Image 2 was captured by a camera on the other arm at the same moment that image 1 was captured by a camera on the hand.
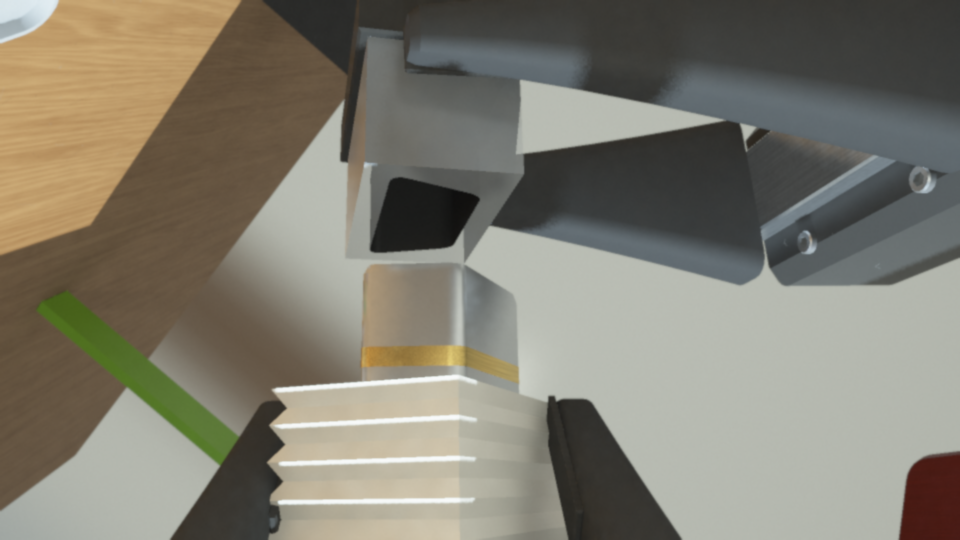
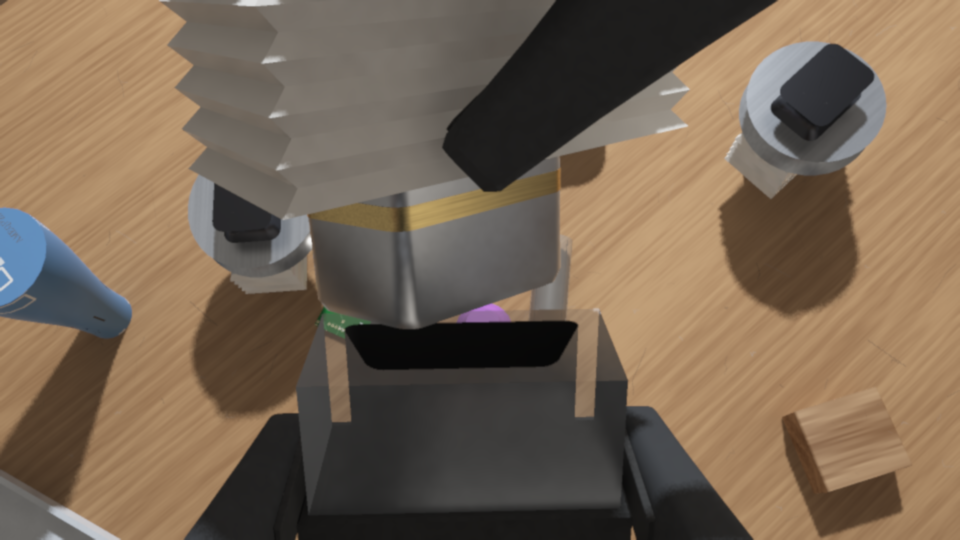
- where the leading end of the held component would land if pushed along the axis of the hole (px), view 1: (451,224)
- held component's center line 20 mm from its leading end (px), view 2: (450,143)
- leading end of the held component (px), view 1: (452,285)
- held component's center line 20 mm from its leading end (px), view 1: (453,405)

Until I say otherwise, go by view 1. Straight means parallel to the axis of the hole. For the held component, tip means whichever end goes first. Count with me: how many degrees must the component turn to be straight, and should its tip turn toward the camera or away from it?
2 degrees, away from the camera.

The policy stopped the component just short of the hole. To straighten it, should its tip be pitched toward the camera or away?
Its tip should be pitched away from the camera.
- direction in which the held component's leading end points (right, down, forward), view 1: [-0.01, -0.96, 0.28]
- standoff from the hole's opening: 10.9 mm

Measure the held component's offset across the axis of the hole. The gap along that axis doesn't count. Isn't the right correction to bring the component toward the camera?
Yes

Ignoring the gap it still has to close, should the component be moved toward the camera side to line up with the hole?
Yes
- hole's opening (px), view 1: (422,221)
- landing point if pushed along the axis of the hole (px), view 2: (460,360)
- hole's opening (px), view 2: (461,344)
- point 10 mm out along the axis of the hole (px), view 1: (422,278)

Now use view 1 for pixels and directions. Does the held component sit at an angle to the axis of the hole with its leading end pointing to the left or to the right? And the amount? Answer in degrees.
0°

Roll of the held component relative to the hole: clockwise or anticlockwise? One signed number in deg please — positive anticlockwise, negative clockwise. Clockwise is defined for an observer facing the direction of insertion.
35
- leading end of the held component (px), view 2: (458,288)

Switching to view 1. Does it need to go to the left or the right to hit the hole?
left
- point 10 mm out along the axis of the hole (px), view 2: (460,280)

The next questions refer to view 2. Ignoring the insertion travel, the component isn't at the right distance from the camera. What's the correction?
Move it farther from the camera.

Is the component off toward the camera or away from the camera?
toward the camera
